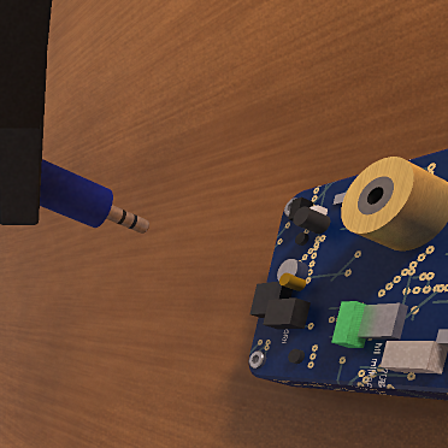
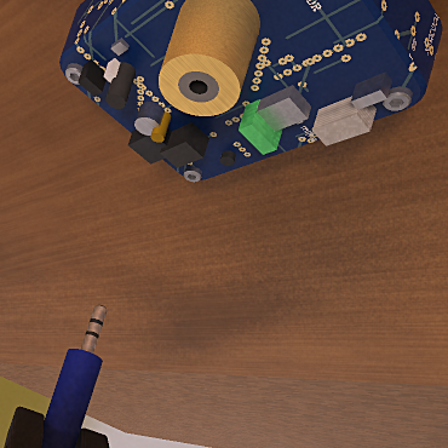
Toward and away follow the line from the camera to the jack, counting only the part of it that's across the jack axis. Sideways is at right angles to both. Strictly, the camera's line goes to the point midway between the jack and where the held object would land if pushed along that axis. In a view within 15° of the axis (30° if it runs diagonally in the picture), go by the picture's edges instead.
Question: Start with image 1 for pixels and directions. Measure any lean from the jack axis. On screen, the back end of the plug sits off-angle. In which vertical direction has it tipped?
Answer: Up
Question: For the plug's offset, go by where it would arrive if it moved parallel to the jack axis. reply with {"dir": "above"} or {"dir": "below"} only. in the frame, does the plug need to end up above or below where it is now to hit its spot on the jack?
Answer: {"dir": "above"}
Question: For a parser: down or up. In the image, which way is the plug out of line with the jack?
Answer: down
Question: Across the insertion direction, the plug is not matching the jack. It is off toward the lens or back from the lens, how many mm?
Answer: Back from the lens, 21 mm.
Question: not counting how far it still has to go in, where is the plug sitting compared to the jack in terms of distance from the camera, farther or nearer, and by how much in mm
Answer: farther, 21 mm
